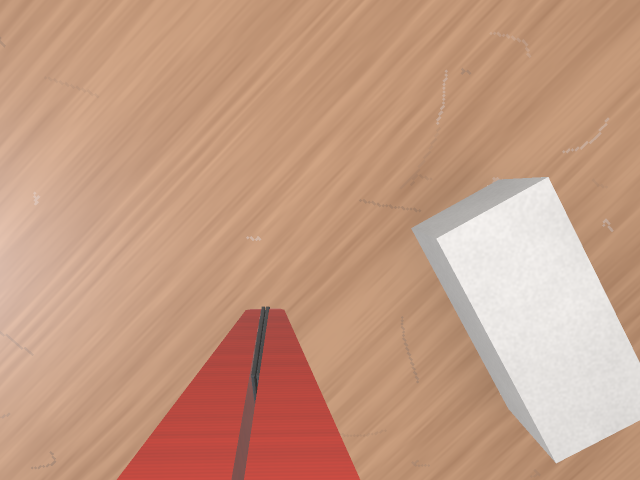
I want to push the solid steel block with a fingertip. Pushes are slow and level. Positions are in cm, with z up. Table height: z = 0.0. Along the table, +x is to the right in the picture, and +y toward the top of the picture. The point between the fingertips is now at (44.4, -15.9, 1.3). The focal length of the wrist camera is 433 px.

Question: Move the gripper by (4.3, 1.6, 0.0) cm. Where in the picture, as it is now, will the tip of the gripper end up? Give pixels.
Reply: (486, 239)

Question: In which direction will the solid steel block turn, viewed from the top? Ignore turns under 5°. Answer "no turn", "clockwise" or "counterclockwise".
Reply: clockwise
